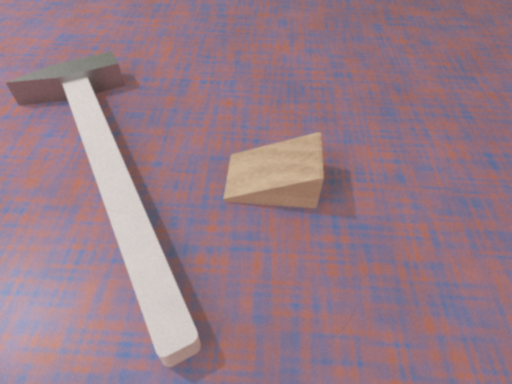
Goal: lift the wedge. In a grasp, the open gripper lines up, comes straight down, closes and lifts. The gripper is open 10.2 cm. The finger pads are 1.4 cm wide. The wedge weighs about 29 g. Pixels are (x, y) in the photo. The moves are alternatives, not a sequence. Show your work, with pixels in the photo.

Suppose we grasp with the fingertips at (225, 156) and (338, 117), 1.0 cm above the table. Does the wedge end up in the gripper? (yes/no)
Way in: clear.
The fingers overlap it by 0.4 cm from their tips.
They meet a corner or a slope.
That's too steep for friction to hold.
Answer: no

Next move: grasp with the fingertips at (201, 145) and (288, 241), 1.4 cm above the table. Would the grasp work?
Way in: clear.
Between the pads: nothing. They close 0.2 cm short of it.
Answer: No
